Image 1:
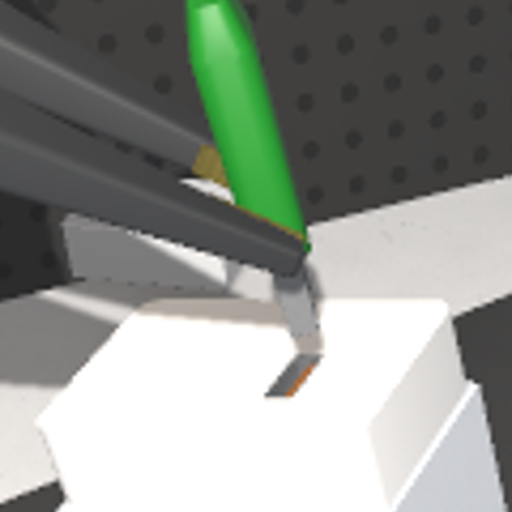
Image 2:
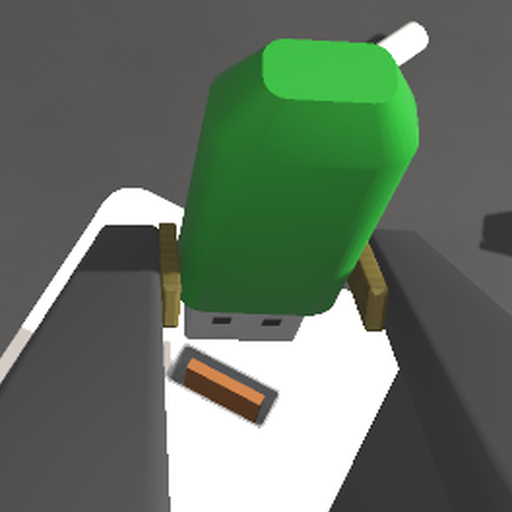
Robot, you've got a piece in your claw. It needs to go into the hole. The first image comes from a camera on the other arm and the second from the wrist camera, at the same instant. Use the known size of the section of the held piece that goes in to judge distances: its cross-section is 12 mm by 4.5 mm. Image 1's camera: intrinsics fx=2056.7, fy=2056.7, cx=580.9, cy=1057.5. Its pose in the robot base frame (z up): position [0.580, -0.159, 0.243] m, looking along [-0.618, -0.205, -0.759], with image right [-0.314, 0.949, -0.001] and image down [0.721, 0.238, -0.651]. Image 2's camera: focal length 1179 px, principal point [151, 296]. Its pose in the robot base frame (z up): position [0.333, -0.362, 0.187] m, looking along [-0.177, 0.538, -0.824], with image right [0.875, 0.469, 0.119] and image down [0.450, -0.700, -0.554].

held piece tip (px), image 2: [238, 322]
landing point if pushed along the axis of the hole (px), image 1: [318, 373]
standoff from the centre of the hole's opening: 9.3 mm
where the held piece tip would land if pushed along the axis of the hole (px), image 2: [230, 355]
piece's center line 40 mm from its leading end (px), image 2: [309, 126]
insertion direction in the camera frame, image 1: [0.16, 0.68, 0.71]
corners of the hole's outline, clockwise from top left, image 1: [295, 356], [323, 356], [291, 397], [263, 396]
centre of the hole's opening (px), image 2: [222, 385]
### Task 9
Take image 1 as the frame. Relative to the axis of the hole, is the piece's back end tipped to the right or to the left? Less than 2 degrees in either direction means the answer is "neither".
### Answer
neither
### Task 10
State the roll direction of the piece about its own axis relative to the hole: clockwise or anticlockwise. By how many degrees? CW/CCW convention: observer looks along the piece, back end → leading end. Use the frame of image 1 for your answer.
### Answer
anticlockwise, 28.4 degrees
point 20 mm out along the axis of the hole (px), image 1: [258, 252]
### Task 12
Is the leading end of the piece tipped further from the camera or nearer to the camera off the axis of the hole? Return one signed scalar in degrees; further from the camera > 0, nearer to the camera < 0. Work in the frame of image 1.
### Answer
+2.0
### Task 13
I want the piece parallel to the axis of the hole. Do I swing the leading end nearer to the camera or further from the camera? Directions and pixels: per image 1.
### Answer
nearer
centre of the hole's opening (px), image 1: [293, 376]
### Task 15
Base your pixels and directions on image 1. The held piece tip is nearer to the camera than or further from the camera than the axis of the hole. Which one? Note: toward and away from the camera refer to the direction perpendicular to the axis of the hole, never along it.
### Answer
nearer
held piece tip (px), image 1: [302, 317]
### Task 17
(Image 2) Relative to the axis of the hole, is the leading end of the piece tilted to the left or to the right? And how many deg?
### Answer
left, 2.3 degrees
